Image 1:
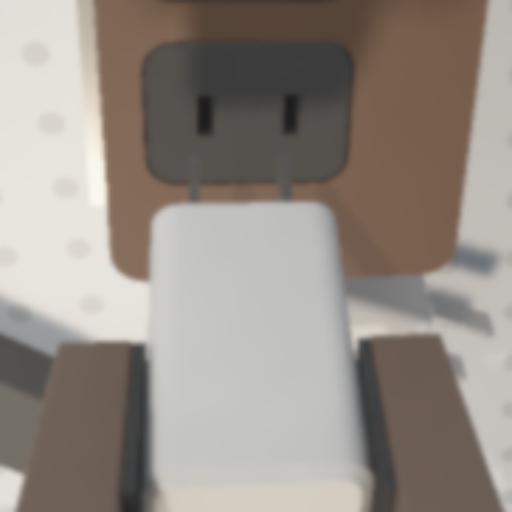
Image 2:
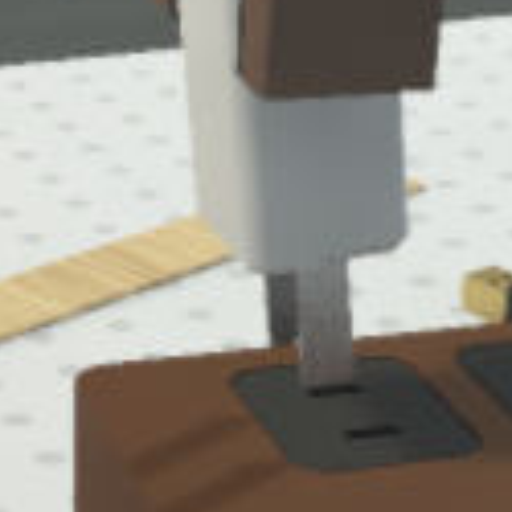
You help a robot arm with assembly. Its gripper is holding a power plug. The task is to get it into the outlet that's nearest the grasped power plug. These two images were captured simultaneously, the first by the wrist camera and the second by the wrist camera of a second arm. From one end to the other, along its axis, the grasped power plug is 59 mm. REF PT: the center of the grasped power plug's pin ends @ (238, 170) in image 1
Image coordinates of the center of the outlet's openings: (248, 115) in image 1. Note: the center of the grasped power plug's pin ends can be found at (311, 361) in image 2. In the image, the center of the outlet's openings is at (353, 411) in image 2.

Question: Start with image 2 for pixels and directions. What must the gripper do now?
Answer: Tilt the power plug's rear end 6° right and 2° farther from the camera, pivoting on its tip. Shift the power plug 5 mm right. Then push it straight in.

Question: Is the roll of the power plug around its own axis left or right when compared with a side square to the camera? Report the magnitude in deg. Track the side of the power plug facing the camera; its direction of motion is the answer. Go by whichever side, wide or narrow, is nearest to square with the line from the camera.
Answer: 18° right
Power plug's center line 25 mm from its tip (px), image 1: (245, 297)
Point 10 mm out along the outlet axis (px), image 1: (251, 152)
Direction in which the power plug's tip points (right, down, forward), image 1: [-0.08, -0.60, 0.79]
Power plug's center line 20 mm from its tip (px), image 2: (300, 211)
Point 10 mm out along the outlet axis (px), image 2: (357, 337)
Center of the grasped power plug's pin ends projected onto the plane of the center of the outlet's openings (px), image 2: (308, 410)
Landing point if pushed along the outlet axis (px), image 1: (237, 145)

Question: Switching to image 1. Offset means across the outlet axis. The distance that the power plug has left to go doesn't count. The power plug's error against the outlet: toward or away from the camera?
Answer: Away

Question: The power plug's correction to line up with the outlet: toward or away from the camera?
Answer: Toward
